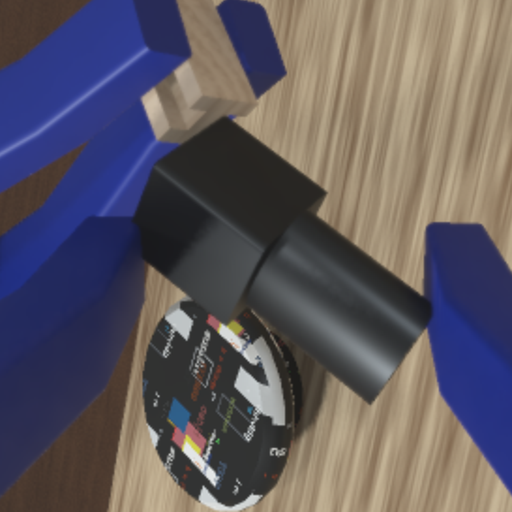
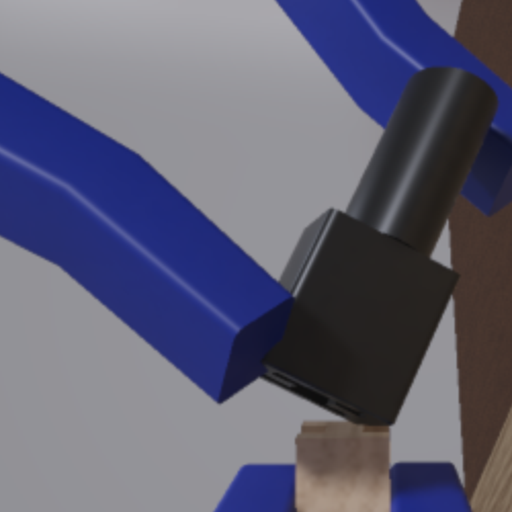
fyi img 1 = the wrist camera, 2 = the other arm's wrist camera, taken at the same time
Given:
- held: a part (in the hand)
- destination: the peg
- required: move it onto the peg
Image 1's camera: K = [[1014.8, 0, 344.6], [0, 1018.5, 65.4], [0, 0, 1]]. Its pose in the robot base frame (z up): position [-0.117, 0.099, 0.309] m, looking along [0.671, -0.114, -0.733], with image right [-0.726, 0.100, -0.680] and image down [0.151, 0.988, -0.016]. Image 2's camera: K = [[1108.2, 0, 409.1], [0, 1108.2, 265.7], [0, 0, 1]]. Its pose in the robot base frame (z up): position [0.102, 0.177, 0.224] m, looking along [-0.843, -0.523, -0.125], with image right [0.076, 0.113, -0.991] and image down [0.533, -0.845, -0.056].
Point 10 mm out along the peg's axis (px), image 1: [232, 180]
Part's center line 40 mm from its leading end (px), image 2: [448, 103]
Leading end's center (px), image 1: [174, 177]
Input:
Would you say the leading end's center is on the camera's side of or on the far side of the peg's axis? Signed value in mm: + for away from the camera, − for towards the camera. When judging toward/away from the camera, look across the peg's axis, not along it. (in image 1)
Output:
2
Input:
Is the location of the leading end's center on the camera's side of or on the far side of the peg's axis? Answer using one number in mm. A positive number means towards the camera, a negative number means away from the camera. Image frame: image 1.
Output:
-2
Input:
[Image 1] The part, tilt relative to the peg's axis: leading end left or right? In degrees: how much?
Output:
Left, 29.0°
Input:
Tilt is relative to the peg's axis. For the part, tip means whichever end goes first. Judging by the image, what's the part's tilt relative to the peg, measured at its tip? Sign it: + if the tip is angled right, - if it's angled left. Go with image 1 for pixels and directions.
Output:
-29.0°
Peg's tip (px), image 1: [208, 122]
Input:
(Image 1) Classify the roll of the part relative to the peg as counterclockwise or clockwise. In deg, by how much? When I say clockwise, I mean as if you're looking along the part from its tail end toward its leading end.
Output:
Counterclockwise, 13.8°
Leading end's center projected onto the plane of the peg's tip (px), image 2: [312, 440]
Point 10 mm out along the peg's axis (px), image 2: [343, 347]
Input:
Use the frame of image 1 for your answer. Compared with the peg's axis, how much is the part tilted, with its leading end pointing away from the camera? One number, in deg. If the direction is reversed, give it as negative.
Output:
-8.5
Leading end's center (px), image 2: [311, 395]
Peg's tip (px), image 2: [344, 429]
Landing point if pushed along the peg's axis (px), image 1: [163, 147]
